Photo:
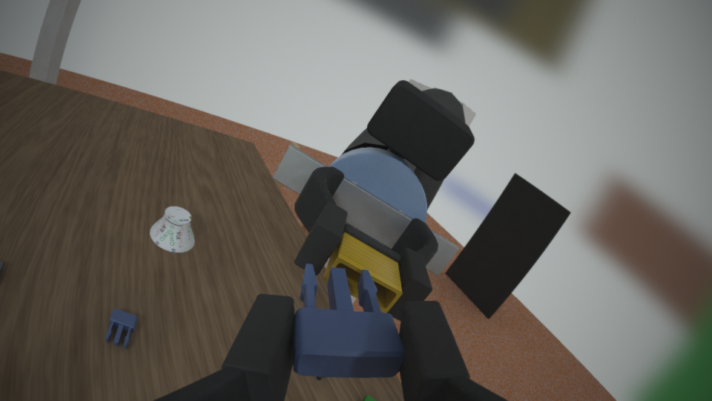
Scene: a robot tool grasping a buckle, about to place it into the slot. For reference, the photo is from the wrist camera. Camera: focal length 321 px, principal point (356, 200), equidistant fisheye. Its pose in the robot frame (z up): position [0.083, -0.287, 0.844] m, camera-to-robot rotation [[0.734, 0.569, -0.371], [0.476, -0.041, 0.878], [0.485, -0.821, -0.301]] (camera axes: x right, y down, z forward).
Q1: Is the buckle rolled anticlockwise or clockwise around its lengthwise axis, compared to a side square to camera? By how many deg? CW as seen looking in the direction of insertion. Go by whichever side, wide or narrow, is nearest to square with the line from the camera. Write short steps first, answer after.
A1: Across its tip, its midline runs from (304, 272) to (366, 279)
Square to the camera, that would run from (304, 280) to (366, 271)
So it's rolled about 17° clockwise
Answer: Clockwise, 17 degrees
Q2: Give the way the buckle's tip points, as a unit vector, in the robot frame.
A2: [-0.66, 0.75, -0.03]
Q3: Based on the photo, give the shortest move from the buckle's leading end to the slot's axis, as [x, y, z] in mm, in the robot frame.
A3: [9.9, 5.2, -0.5]
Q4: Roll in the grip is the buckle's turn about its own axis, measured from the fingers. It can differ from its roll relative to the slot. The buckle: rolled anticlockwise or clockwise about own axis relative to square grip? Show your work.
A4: Across its tip, its midline runs from (304, 272) to (366, 279)
Square in the fingers, that would run from (304, 277) to (367, 274)
So it's rolled about 10° clockwise
Answer: Clockwise
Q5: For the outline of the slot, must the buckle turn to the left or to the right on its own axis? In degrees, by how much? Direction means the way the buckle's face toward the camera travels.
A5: Right, 19 degrees
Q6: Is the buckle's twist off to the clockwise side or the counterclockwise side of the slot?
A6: counterclockwise
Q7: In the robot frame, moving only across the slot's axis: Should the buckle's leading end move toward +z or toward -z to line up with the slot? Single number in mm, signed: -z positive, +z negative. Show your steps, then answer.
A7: Move to the right ≈ 10.2 mm, along [0.81, 0.45, 0.37]
Move away from the viewer ≈ 4.6 mm, along [0.34, 0.14, -0.93]
z: 10.2 × 0.37 + 4.6 × -0.93 = -0.5 mm
Answer: 0.5
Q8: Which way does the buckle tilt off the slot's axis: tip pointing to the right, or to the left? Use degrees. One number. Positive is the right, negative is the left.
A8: -12
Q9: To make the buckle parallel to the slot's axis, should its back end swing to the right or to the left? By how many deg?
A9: Left, 12 degrees
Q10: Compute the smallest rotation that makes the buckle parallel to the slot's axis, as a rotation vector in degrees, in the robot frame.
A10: [0, -1, -13]
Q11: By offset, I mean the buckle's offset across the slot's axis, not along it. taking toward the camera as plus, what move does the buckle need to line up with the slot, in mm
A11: -4.6 mm
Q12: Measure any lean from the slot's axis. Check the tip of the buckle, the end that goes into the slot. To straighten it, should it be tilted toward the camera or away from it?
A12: Away from it
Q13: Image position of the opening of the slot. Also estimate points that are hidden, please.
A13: (363, 286)
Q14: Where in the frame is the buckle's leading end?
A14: (335, 276)
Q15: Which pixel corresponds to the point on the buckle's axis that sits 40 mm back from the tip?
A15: (350, 365)
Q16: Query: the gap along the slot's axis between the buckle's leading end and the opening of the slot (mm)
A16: 3.3 mm
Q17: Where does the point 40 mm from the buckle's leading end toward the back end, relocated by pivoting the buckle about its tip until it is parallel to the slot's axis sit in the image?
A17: (318, 353)
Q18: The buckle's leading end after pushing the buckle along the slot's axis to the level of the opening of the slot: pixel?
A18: (336, 271)
